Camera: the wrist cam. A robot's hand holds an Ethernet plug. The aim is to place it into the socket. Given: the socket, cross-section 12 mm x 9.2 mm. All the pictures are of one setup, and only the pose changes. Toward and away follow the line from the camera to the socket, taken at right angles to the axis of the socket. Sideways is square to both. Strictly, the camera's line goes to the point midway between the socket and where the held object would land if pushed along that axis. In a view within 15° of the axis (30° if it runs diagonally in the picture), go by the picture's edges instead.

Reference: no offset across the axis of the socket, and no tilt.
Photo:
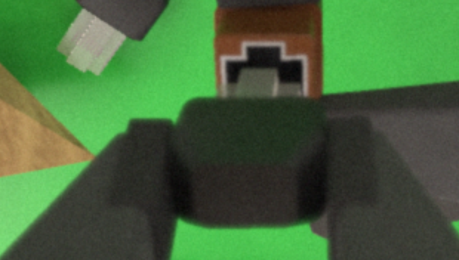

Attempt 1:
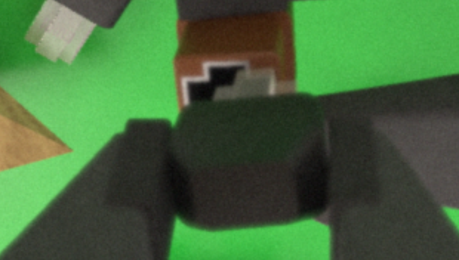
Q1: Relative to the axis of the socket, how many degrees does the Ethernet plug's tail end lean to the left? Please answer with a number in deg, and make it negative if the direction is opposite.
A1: +1
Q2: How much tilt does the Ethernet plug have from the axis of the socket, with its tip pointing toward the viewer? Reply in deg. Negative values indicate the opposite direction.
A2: -5

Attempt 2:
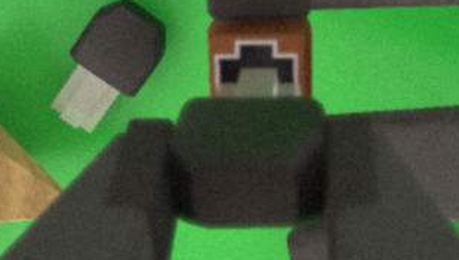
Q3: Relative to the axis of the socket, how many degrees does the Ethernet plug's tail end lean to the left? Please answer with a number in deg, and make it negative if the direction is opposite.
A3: +1
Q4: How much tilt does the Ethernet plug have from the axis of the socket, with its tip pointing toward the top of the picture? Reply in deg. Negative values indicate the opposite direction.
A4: +10

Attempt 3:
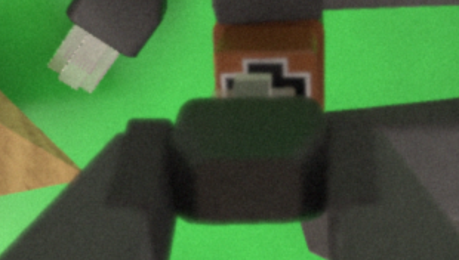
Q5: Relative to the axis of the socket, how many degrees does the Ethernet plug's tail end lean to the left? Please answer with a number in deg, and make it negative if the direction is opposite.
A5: -1
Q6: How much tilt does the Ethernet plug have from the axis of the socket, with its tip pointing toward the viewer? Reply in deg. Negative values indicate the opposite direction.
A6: -2

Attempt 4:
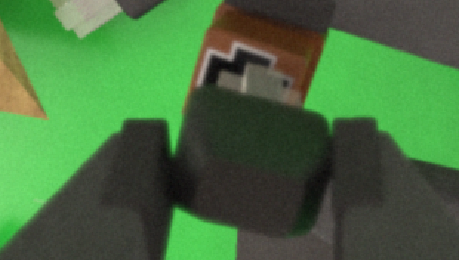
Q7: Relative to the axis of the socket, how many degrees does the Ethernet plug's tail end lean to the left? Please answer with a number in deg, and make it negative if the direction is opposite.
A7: -9
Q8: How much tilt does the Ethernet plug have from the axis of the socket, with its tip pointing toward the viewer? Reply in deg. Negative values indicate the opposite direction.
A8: +2

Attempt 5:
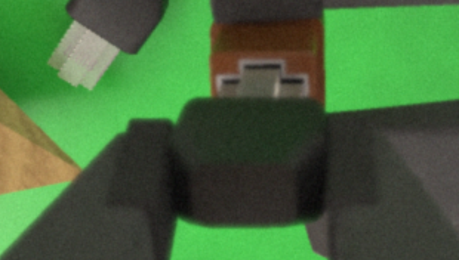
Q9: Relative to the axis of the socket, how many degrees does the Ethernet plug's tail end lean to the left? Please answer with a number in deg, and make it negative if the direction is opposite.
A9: +1
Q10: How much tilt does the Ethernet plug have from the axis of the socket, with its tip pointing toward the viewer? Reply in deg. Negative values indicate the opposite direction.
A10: 0

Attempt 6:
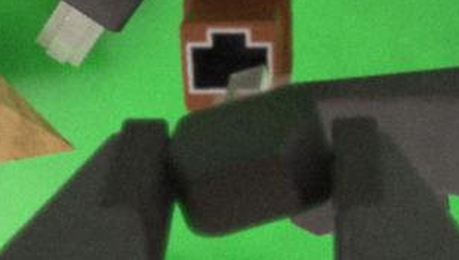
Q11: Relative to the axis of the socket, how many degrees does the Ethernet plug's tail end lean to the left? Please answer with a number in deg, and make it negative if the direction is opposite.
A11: 0
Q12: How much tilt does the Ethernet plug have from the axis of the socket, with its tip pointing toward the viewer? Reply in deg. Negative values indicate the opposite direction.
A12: 0
